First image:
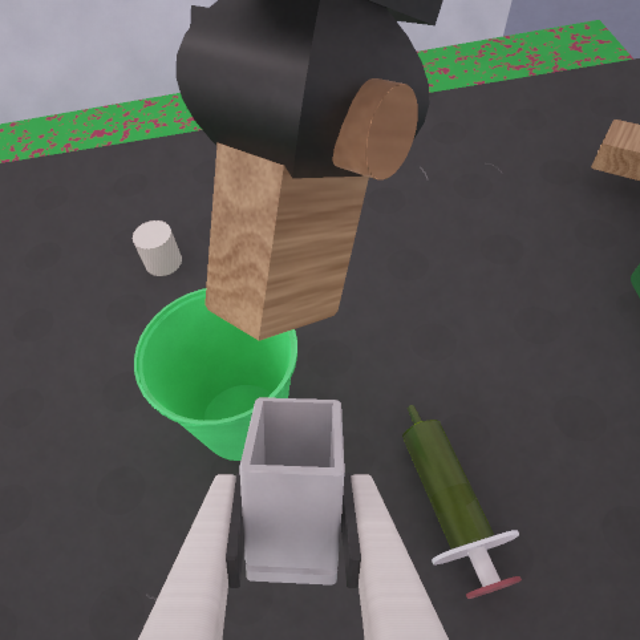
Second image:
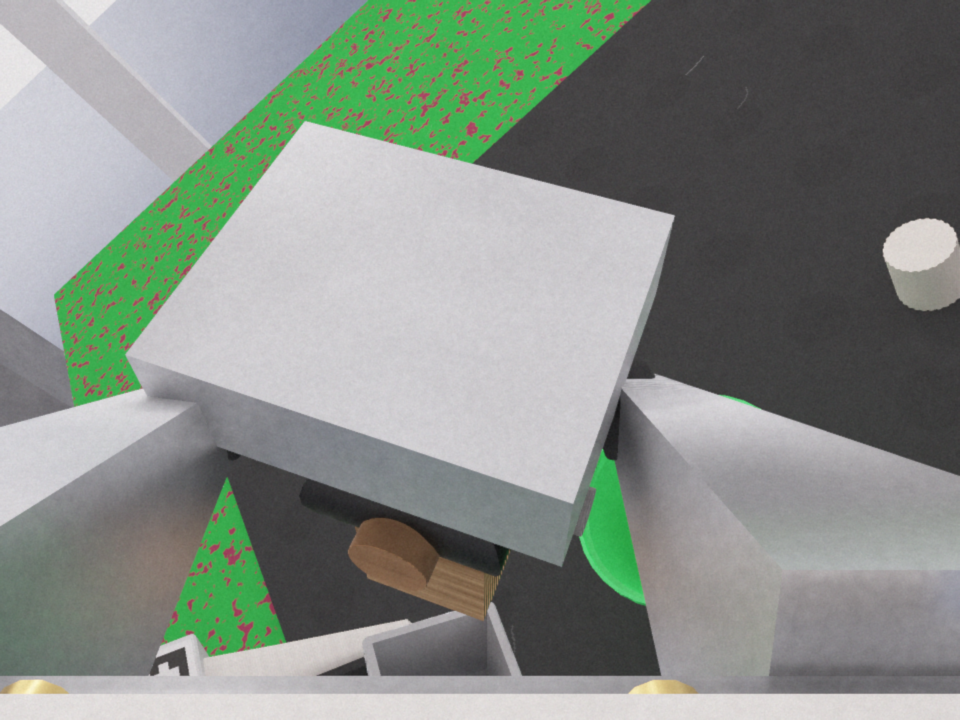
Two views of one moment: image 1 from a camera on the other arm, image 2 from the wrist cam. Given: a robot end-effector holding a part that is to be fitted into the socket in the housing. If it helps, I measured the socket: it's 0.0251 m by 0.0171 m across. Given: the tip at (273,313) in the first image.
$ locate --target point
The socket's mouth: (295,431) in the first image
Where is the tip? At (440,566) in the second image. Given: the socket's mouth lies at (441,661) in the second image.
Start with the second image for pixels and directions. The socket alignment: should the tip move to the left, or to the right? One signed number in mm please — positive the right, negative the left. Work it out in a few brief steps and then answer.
Tip at (440,566), socket at (441,661)
Gap along the axis ≈ 26.8 mm
Pushed straight in, it lands at (445,638)
Its miss has a component of 5.2 px to the right
Scale that way ≈ 4.86 px/mm
Offset = 5.2 / 4.86 = 1.1 mm
Final answer: -1.1
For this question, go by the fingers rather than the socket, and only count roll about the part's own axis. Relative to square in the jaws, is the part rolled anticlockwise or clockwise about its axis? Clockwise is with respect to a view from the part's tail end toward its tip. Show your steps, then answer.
Across its tip, its midline runs from (387,547) to (494,585)
Square in the fingers, that would run from (382,566) to (498,566)
So it's rolled about 21° clockwise
Final answer: Clockwise
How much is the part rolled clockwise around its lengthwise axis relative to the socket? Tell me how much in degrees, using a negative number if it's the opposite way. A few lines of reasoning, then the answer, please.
Across its tip, its midline runs from (387,547) to (494,585)
Matched to the socket, that would run from (384,583) to (495,549)
So it's rolled about 39° clockwise
Final answer: 39
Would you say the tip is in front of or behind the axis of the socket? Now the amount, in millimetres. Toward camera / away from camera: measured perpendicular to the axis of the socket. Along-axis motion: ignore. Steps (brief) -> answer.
The second image: tip at (440,566), socket at (441,661)
The first image: tip at (273,313), socket at (295,431)
Let g be the gap along the axis, d the offset away from the second image's camera, and s the offset to the right in the second image
s ≈ 1.1 mm
In the second image it looks 17.0 mm out along the axis: 0.47 g + 0.88 d - 0.01 s = 17.0
In the first image it looks 23.5 mm out along the axis: 0.83 g + 0.15 d + 0.54 s = 23.5
Solving: g = 26.7 mm, d = 5.1 mm
Final answer: 5.1 mm behind
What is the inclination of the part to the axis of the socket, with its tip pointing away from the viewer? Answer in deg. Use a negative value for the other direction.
10
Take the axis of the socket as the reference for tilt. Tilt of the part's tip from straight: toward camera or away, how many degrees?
Away, 10°
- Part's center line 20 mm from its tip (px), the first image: (289,210)
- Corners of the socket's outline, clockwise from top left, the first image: (263,401), (333,403), (334,467), (249,464)
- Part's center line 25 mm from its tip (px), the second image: (435,503)
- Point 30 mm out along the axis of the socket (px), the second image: (435,580)
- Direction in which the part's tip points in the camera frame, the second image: [0.00, 0.60, 0.80]
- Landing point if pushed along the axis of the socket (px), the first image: (275,424)
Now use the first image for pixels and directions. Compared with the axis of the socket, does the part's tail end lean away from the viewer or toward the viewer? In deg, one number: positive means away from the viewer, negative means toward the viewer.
-3
